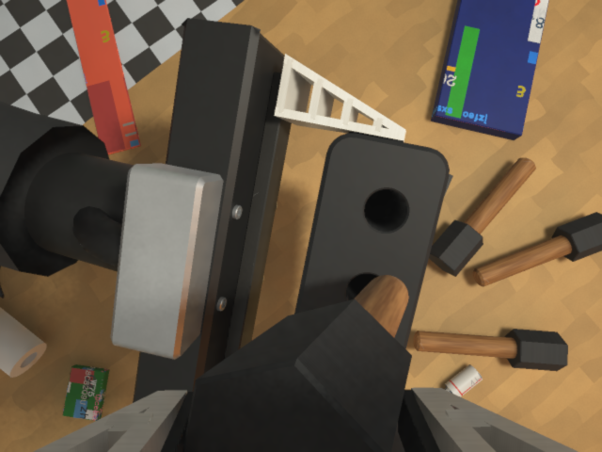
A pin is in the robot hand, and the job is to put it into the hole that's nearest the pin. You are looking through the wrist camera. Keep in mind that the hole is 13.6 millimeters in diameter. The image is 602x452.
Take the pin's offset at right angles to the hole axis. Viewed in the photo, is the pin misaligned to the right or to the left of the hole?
Right
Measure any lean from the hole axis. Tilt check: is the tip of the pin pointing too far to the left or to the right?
right
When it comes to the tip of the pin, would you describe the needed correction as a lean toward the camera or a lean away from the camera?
Toward
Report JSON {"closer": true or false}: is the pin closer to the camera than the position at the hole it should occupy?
{"closer": true}
